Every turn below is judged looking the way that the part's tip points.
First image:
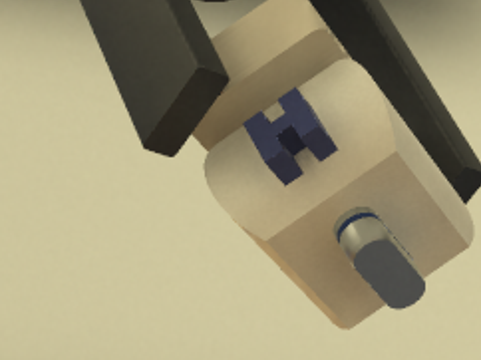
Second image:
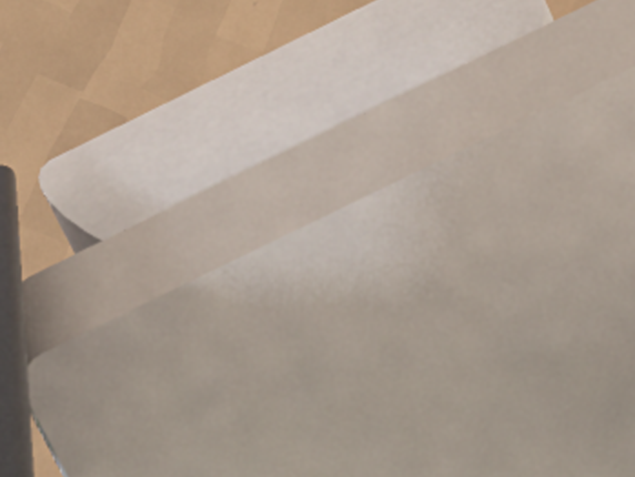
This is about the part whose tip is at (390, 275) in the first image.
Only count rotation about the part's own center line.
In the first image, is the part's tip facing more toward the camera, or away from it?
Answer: toward
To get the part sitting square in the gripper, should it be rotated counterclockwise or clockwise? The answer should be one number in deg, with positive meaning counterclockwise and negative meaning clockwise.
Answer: -25
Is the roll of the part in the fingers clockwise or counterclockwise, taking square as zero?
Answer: counterclockwise
